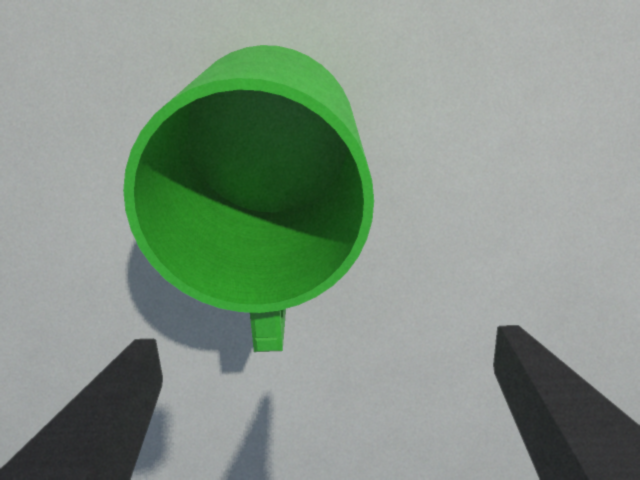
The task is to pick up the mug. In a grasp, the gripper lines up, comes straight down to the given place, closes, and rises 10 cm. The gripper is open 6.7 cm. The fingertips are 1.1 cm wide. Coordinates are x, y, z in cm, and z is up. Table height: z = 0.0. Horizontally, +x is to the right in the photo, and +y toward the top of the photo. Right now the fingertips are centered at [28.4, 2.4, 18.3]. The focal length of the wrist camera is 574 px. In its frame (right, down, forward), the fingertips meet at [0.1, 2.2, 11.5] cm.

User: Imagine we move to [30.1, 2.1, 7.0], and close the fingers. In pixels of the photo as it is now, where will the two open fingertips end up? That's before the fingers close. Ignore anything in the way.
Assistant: [275, 186] and [450, 179]

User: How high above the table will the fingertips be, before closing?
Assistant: 7.0 cm

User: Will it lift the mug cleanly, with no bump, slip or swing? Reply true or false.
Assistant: true
